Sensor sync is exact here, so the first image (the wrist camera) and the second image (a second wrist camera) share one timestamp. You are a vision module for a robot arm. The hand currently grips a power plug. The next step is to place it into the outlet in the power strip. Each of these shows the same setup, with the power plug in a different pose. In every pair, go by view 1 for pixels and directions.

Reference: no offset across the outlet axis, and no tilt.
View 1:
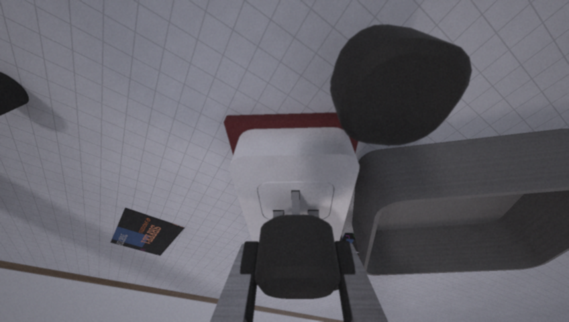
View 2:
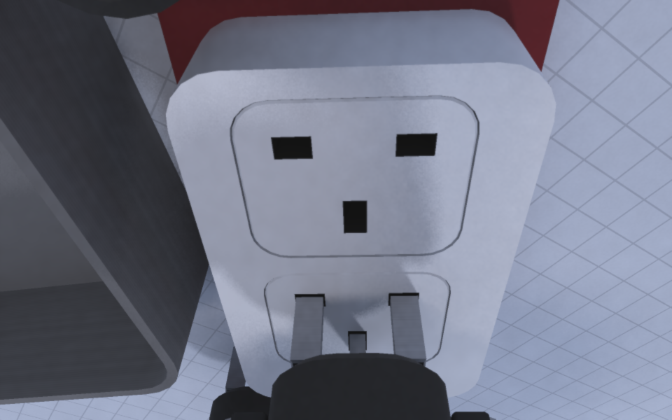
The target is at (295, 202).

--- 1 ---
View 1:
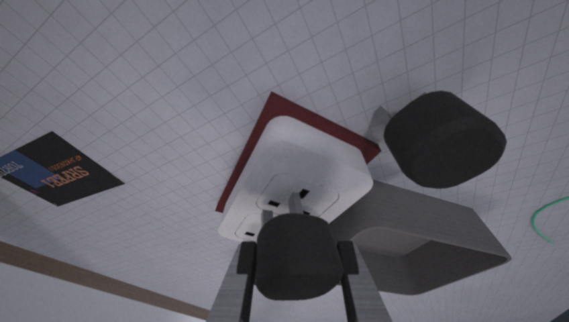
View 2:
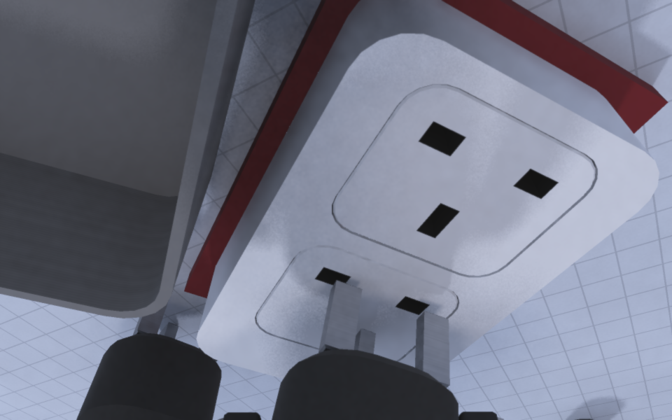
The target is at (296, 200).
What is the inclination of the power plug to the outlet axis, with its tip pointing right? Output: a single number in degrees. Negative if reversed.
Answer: -8
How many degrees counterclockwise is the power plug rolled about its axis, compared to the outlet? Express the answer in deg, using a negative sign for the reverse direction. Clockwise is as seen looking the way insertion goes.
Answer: 7
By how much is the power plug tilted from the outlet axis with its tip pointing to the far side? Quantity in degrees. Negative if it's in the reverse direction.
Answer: 2
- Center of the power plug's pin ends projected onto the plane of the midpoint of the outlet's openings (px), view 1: (288, 200)
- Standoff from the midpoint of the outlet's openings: 3 mm

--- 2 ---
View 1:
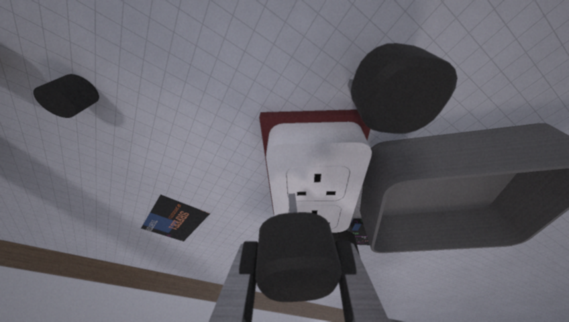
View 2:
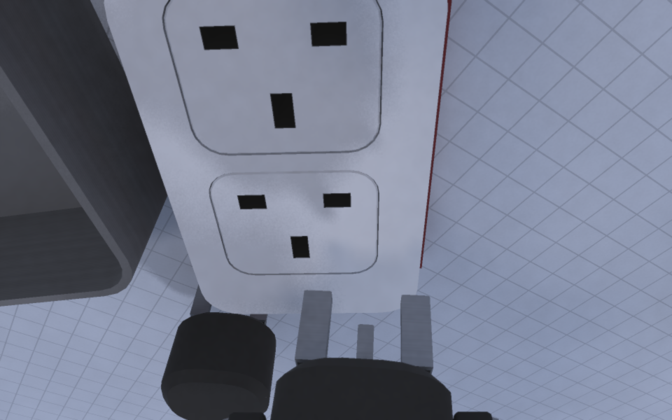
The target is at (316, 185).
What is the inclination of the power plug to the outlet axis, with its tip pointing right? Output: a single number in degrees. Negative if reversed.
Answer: -4
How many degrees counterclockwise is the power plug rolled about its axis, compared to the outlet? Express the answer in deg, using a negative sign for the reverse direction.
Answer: 0
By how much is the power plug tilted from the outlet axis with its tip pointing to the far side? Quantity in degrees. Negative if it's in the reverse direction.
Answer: 7
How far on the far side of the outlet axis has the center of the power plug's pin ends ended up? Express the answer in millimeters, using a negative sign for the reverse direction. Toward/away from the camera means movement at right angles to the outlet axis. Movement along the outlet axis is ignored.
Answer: -9
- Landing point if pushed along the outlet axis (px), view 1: (292, 178)
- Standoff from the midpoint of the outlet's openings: 24 mm

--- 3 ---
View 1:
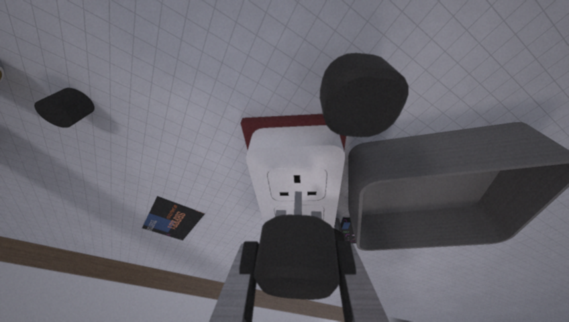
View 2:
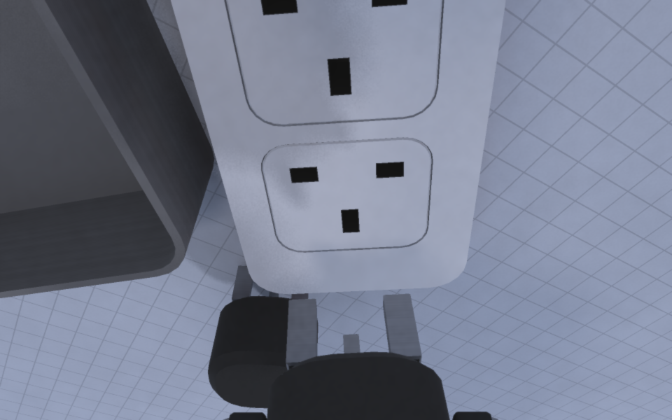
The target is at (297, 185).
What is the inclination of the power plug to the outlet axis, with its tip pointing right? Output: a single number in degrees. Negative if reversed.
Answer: 2
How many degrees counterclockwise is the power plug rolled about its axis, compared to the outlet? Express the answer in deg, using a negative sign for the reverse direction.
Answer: -2
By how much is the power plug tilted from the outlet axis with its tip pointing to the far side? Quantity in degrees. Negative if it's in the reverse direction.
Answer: 0
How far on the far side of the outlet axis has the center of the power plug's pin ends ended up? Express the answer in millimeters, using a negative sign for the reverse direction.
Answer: -17
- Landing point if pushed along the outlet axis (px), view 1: (298, 170)
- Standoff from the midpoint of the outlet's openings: 28 mm

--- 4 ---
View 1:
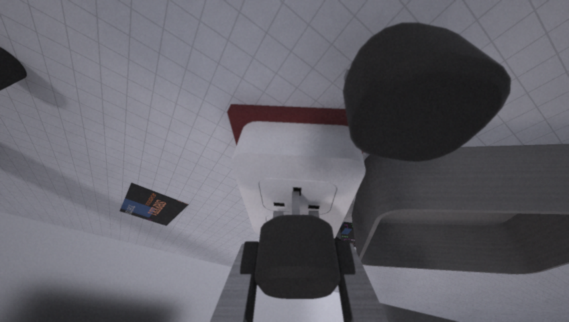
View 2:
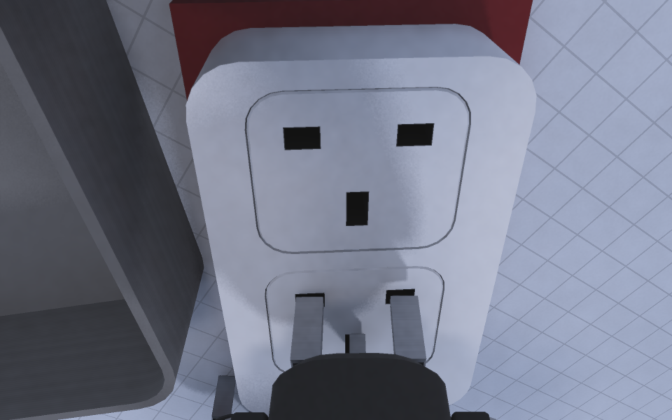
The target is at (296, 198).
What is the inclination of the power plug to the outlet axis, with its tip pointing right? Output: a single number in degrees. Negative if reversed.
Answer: -4
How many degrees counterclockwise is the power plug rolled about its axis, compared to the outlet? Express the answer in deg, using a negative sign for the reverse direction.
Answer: 2
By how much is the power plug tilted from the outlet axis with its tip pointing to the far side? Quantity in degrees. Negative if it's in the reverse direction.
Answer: 7
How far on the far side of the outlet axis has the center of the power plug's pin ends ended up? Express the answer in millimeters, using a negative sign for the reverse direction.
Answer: 3
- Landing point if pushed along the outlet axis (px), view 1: (295, 200)
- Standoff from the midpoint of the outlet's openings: 2 mm
